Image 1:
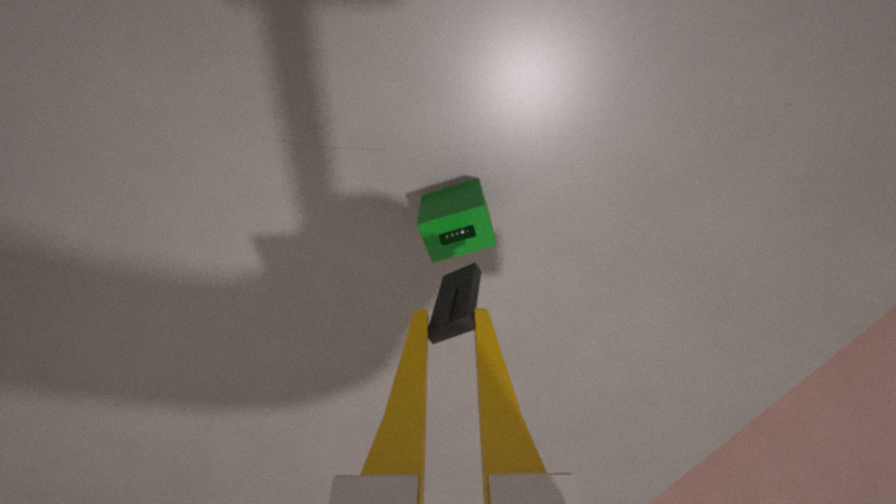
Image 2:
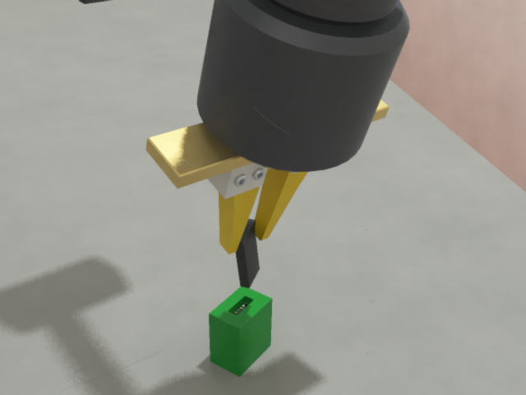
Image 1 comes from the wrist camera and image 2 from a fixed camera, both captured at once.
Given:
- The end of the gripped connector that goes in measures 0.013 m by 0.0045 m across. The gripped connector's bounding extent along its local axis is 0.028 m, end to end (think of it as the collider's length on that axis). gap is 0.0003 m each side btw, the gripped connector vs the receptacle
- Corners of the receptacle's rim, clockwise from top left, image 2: x=227, y=311, x=245, y=295, x=254, y=299, x=236, y=315
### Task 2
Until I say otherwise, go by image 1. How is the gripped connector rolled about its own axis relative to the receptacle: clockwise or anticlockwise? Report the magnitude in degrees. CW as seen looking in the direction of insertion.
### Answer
Anticlockwise, 14°
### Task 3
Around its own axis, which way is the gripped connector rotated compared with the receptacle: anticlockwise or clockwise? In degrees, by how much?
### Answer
Anticlockwise, 14°
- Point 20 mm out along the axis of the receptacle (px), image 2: x=241, y=270
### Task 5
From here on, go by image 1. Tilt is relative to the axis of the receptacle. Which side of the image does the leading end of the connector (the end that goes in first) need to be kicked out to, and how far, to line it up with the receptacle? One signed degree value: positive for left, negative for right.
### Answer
9°
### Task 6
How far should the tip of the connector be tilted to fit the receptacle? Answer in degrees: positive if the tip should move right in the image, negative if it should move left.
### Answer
-9°
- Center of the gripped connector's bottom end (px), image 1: x=462, y=273
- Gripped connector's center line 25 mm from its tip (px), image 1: x=451, y=323
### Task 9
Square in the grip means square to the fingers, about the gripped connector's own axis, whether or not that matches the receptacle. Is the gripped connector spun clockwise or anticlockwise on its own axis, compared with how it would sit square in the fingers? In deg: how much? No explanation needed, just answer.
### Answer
Anticlockwise, 31°
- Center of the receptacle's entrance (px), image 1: x=457, y=235
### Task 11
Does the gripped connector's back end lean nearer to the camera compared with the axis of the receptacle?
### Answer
No
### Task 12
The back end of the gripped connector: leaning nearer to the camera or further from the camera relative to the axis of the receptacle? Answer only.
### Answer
Further
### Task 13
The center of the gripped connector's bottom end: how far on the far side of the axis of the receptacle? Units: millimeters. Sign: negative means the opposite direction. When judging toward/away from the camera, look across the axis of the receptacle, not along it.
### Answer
+5.2
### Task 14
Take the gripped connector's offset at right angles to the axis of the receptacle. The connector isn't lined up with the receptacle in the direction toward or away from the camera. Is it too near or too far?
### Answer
Too far
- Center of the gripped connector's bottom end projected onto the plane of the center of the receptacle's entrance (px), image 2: x=249, y=310
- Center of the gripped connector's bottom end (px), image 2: x=250, y=277
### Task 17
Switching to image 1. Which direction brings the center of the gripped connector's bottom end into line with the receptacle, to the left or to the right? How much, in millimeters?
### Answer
Left, 0.9 mm
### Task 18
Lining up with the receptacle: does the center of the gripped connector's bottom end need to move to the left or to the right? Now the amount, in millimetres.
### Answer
Left, 0.9 mm
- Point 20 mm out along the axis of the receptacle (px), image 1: x=458, y=263
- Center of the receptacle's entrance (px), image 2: x=241, y=305
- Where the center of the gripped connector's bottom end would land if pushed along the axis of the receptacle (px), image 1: x=460, y=247
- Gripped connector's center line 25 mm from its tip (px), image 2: x=244, y=234
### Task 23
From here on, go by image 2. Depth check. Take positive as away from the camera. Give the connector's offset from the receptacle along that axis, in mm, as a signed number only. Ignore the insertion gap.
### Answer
-3.3
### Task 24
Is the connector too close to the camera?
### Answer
Yes.
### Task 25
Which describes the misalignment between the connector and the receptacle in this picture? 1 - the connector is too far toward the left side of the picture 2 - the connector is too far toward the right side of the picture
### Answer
2
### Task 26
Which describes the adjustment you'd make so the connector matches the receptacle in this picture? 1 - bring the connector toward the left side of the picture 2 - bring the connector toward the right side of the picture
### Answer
1
